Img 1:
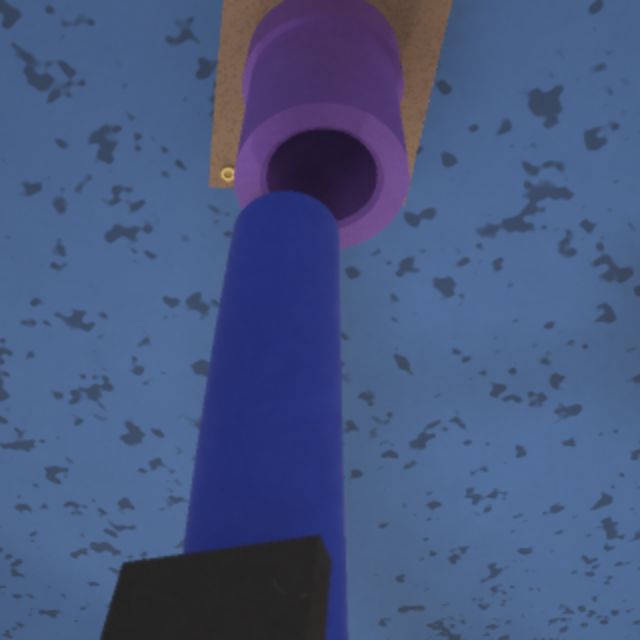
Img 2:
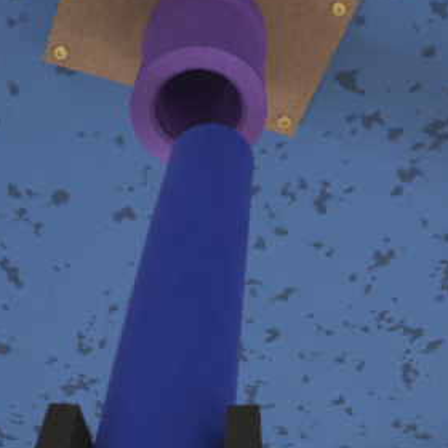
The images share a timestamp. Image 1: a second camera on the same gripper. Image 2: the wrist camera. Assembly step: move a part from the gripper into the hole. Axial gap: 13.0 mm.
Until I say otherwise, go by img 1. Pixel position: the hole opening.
(321, 180)
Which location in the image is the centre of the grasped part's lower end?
(285, 238)
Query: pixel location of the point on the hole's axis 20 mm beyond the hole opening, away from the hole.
(321, 234)
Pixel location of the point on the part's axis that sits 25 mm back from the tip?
(279, 311)
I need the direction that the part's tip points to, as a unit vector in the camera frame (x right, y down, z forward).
[-0.08, -0.75, 0.66]
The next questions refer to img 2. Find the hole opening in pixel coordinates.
(198, 110)
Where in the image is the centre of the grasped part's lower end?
(211, 161)
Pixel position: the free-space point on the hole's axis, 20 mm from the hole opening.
(195, 146)
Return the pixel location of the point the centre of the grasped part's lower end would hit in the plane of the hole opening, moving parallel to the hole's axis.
(212, 138)
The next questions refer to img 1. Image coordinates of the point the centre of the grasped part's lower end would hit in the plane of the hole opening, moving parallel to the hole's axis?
(287, 203)
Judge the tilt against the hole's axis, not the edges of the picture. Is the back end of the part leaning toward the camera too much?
Yes
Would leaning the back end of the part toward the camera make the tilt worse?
Yes
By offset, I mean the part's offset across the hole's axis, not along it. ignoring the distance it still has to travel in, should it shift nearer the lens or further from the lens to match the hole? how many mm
nearer the lens, 6 mm
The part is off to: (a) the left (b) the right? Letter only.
a
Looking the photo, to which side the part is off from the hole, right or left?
Left
